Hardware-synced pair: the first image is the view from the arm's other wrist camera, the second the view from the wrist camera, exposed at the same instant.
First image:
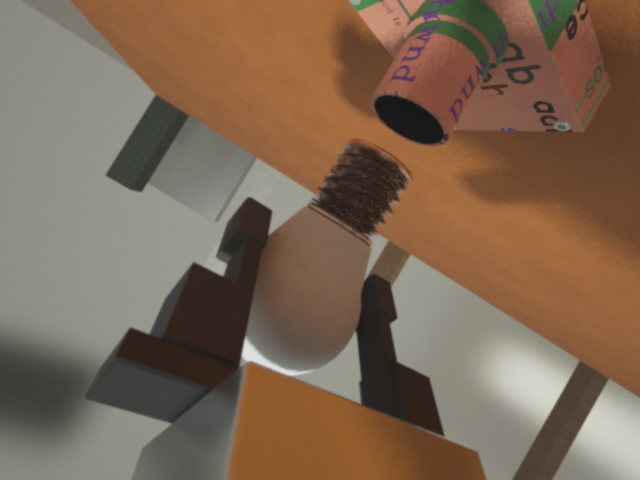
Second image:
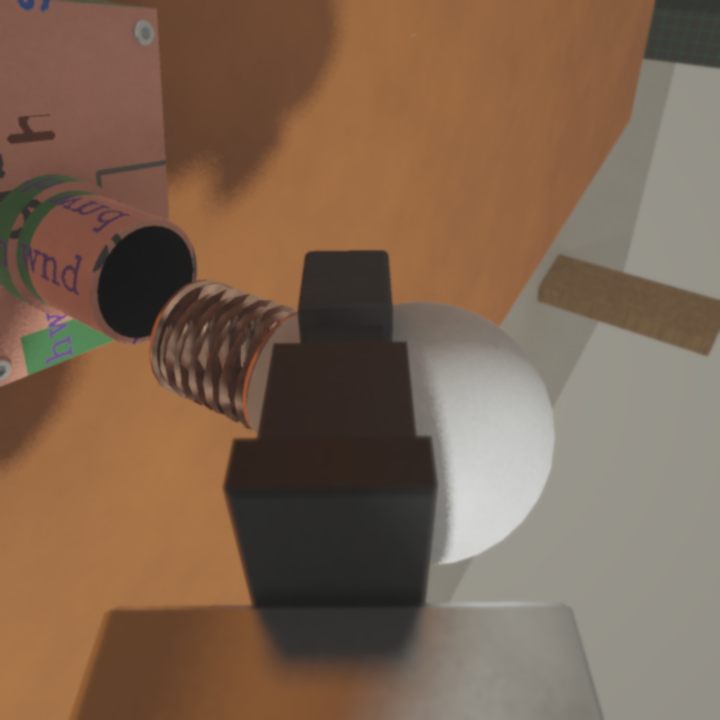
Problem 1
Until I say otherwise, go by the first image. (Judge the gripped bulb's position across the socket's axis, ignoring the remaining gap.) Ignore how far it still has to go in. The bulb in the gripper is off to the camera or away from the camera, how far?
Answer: To the camera, 6 mm.
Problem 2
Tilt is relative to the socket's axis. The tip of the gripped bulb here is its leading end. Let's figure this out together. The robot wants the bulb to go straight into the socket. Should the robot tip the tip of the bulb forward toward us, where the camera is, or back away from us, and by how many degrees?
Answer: Back away from us, 3 degrees.
